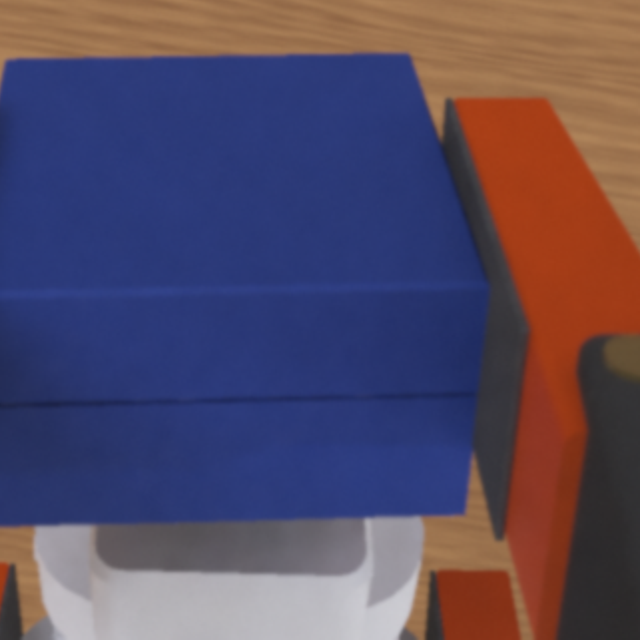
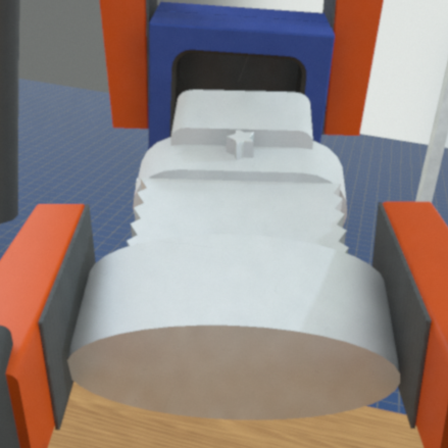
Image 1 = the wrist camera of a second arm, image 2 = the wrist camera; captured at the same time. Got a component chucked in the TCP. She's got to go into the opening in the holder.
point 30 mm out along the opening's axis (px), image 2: (234, 170)
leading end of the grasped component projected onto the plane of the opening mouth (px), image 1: (232, 362)

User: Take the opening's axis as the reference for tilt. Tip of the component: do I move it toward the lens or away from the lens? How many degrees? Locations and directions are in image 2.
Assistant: Away from the lens, 13°

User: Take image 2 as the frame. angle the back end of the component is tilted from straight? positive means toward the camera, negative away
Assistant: -13°
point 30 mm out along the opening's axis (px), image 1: (215, 594)

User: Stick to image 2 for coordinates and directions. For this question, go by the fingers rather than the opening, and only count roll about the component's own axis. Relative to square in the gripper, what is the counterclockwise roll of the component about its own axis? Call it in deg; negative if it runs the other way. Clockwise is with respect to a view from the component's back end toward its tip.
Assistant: -1
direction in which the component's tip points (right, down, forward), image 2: [0.05, -0.67, 0.74]
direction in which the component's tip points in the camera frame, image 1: [0.02, -0.73, -0.68]

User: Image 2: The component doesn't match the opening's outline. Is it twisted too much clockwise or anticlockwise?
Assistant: anticlockwise

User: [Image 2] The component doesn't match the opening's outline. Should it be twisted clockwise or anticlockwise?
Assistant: clockwise
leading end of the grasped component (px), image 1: (232, 457)
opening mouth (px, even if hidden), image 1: (215, 372)
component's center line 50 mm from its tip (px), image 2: (234, 314)

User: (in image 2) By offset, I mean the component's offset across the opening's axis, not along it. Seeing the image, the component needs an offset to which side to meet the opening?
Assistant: The left

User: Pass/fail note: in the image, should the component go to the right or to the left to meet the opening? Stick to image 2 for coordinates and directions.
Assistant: To the left

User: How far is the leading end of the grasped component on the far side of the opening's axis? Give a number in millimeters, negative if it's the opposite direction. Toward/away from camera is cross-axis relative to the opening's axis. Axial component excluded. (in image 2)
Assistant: 1.5
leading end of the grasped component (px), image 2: (242, 143)
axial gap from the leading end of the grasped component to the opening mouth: 12.1 mm

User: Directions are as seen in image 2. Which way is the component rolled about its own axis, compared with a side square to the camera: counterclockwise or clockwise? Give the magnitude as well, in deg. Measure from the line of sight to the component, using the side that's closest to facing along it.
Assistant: counterclockwise, 1°
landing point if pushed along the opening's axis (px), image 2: (242, 124)
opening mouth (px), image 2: (235, 118)
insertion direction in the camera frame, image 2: [0.02, -0.49, 0.87]
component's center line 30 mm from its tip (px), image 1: (225, 610)
